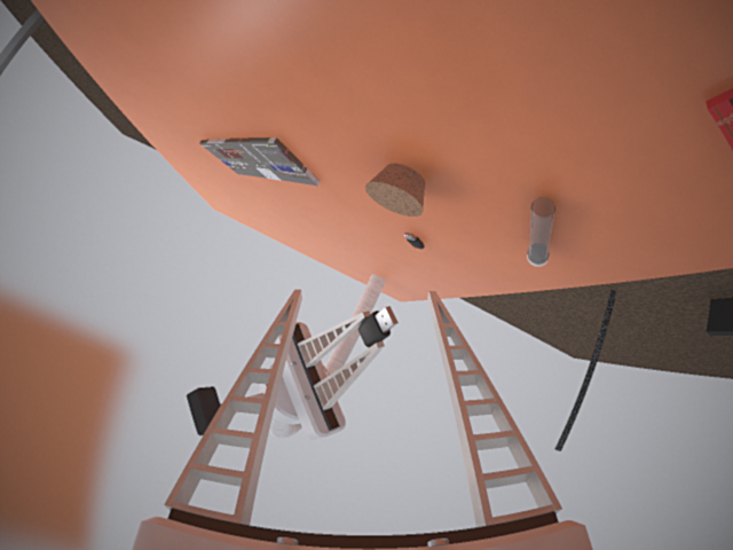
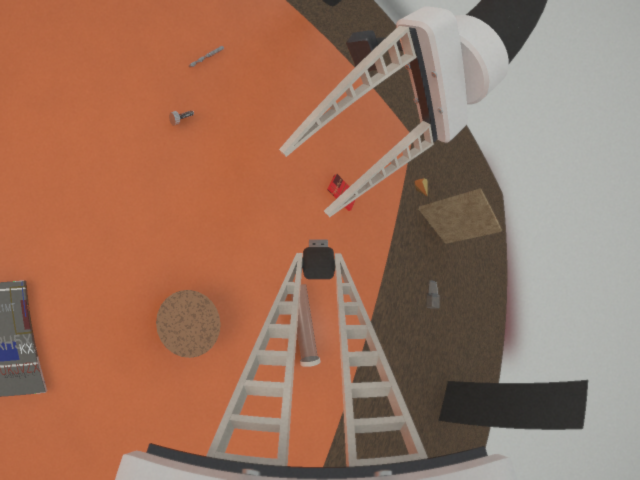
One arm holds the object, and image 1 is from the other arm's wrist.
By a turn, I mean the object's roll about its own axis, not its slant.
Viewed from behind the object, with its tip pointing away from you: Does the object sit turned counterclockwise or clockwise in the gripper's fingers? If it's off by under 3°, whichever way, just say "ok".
ok
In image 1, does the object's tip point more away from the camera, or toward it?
Toward
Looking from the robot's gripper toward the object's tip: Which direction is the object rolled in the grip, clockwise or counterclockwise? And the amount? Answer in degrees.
0°
